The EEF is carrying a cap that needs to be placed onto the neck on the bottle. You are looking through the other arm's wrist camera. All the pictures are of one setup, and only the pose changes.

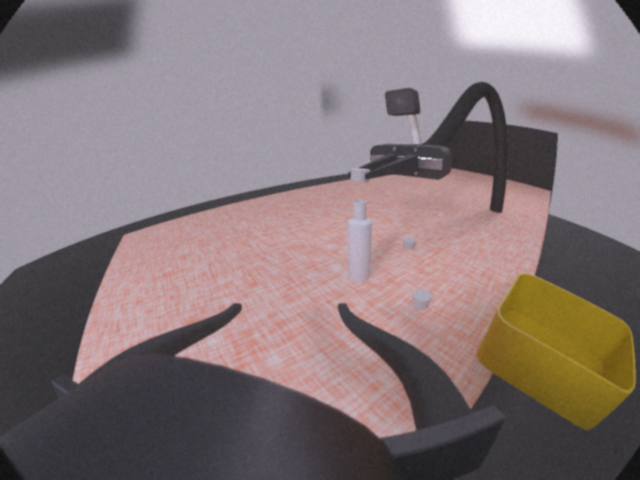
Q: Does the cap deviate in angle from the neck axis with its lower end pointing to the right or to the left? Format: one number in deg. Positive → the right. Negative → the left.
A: -5
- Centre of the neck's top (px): [360, 201]
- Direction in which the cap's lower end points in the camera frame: [-0.04, 0.93, 0.36]
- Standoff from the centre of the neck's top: 23 mm

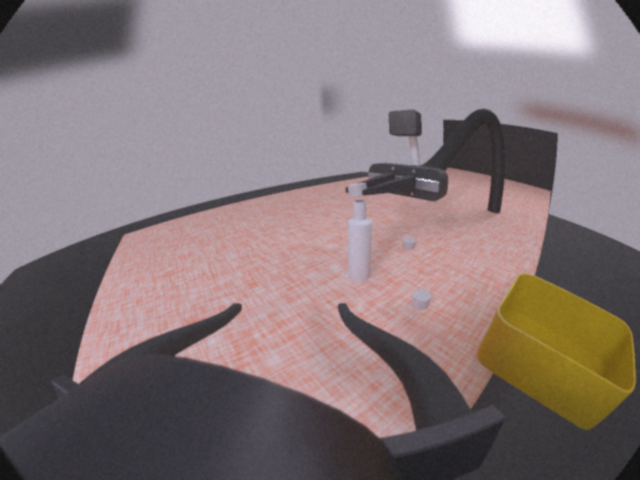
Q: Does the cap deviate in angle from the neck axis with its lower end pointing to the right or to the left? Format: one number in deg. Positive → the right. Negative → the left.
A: +9
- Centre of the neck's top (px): [360, 201]
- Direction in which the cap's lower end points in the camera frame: [0.18, 0.95, 0.26]
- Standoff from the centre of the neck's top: 6 mm

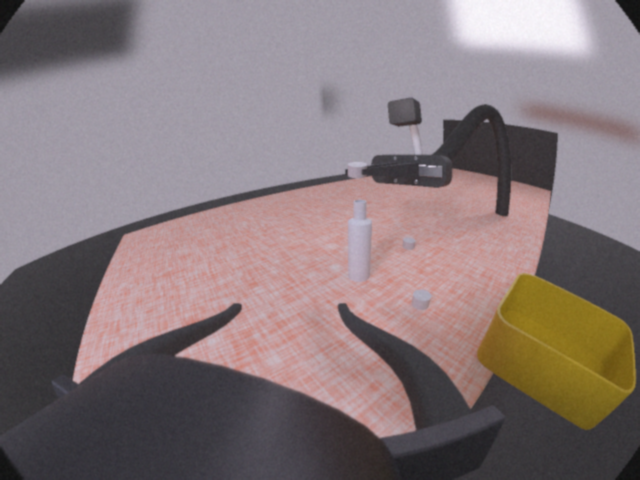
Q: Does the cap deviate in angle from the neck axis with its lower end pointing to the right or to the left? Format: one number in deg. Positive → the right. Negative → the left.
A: -1
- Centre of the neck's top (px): [360, 201]
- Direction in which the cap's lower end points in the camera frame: [0.06, 0.83, 0.55]
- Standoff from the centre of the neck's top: 29 mm

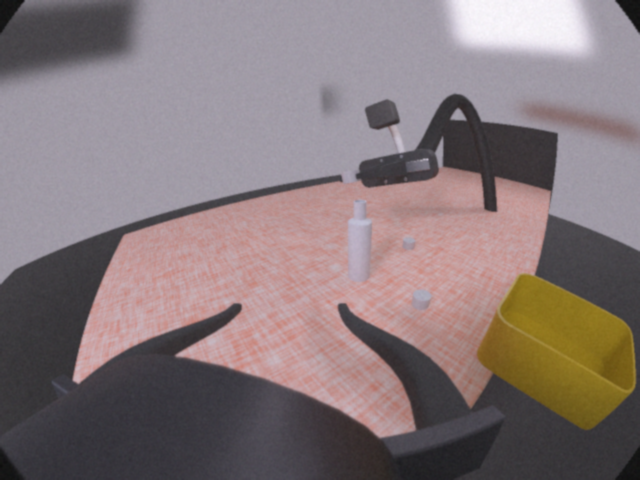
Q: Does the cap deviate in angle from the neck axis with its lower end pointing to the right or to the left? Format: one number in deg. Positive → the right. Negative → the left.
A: +11
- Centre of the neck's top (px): [360, 201]
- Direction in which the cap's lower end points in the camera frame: [0.22, 0.95, 0.23]
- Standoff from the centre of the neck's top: 21 mm

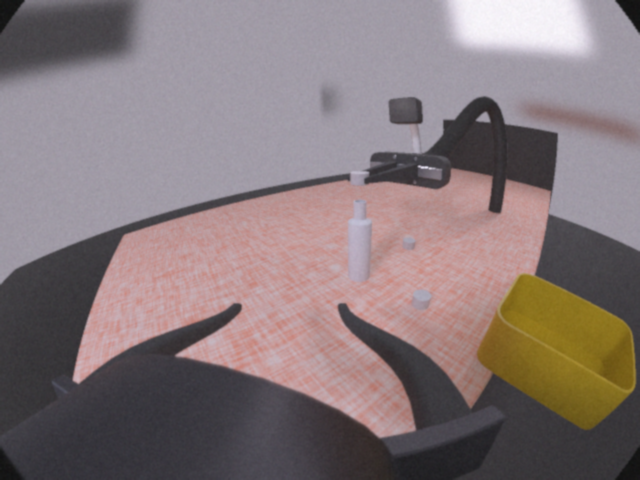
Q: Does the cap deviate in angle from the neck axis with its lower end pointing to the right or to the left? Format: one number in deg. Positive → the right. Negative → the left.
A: 0
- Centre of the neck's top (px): [360, 201]
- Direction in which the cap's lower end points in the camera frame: [0.06, 0.91, 0.41]
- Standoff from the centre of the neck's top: 19 mm

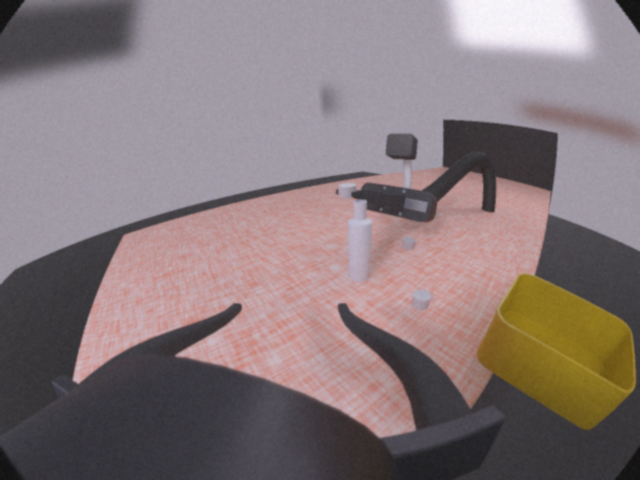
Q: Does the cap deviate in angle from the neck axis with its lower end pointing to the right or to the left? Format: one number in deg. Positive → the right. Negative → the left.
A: +1
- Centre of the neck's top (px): [360, 201]
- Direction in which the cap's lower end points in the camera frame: [0.08, 0.90, 0.44]
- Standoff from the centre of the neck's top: 4 mm

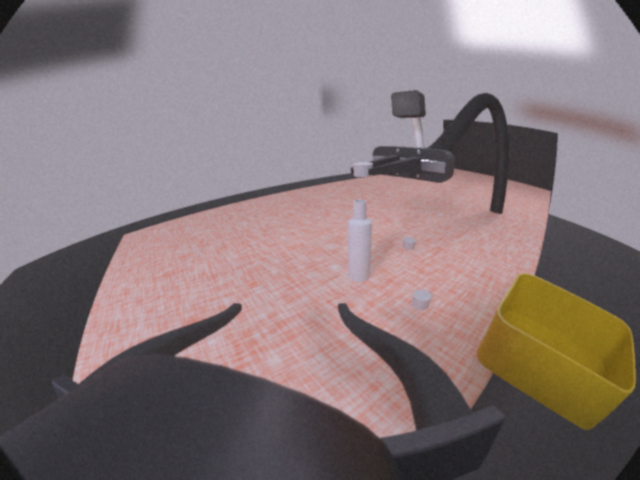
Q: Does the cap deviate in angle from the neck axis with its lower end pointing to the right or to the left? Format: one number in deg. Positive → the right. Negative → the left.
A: +1
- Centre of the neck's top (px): [360, 201]
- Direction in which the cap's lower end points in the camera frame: [0.09, 0.90, 0.44]
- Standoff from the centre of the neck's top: 30 mm

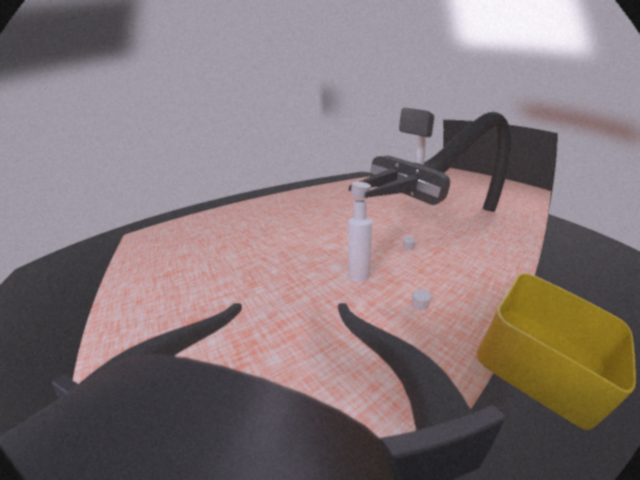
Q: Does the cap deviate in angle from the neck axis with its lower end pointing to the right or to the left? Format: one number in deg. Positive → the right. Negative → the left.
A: -9
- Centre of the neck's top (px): [360, 201]
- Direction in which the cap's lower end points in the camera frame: [-0.09, 0.85, 0.52]
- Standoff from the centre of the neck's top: 6 mm
